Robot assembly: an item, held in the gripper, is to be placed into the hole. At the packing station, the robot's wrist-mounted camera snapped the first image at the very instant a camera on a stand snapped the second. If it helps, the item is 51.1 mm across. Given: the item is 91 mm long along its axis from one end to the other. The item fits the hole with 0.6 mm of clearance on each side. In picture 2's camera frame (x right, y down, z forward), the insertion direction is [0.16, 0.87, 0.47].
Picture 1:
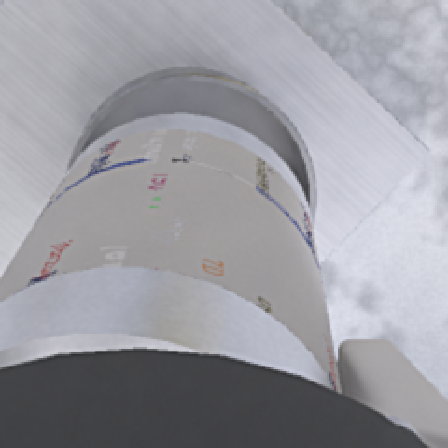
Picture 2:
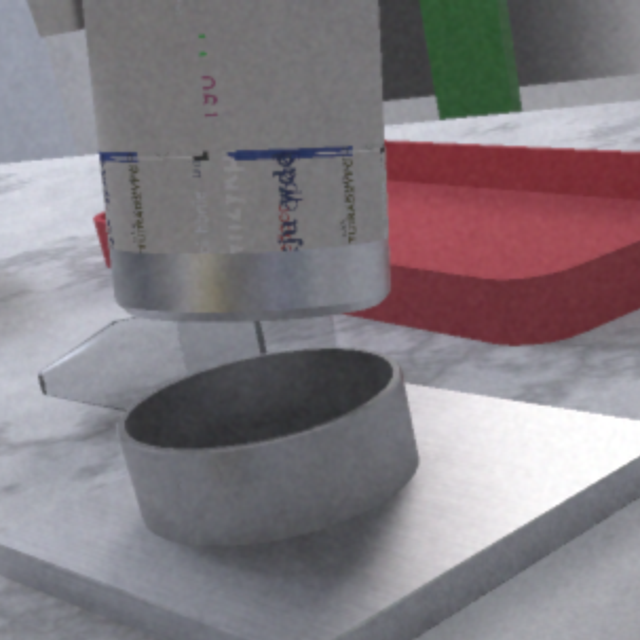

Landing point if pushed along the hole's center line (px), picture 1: (177, 214)
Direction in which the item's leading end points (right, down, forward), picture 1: [0.12, -0.34, 0.93]
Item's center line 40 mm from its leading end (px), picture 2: (238, 77)
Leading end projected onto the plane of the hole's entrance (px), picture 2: (275, 388)
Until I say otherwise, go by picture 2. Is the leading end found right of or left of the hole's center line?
Right
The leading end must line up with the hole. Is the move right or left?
Left
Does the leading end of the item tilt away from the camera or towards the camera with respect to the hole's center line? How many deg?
Towards, 7°
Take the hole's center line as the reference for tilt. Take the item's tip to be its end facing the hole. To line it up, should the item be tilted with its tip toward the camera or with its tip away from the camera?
Tilt it 7° with its tip away from the camera.
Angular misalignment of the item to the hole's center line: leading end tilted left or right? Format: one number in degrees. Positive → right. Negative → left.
-9
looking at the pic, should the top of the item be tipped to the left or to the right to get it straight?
left
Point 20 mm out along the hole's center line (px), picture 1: (196, 227)
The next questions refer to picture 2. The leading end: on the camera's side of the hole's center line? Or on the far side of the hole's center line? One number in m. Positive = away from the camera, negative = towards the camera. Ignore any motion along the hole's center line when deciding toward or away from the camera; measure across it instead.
+0.002
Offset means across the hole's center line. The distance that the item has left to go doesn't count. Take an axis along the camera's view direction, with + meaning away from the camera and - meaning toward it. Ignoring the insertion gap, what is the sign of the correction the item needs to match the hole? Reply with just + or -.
-
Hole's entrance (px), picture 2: (259, 395)
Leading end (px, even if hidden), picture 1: (181, 235)
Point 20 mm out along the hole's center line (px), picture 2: (234, 293)
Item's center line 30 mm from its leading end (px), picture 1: (165, 314)
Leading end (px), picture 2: (255, 304)
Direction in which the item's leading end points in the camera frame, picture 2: [0.02, 0.94, 0.34]
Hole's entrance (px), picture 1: (190, 201)
